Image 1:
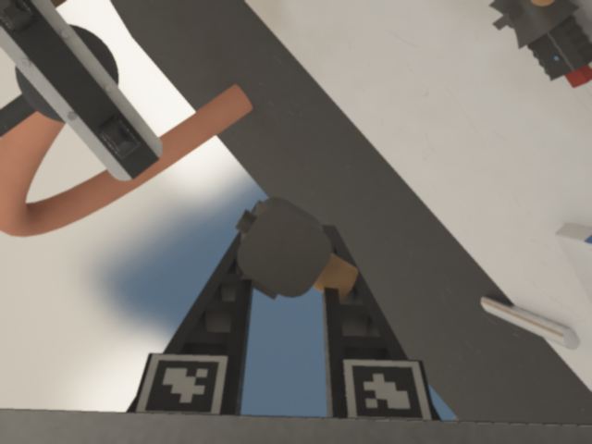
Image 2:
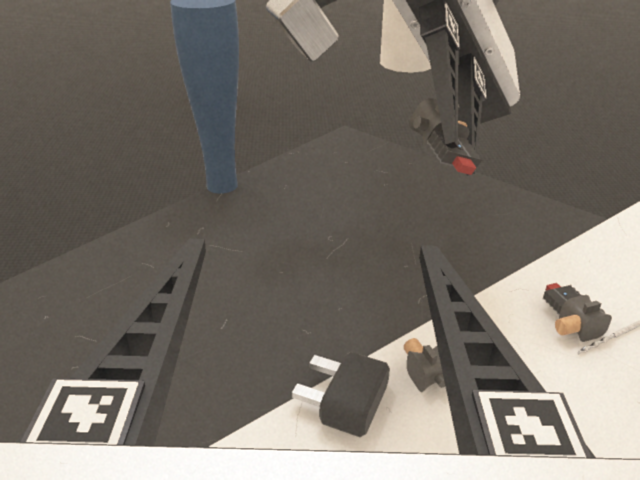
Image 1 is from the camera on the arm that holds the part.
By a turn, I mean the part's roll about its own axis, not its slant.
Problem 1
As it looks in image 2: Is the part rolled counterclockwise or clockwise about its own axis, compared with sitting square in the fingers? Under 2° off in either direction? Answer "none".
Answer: counterclockwise
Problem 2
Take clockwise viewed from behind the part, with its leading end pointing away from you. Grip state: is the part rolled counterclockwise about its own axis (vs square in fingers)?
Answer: no
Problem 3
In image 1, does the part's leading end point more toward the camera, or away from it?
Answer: away
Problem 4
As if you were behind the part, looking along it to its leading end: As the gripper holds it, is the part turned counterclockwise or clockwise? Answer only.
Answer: clockwise
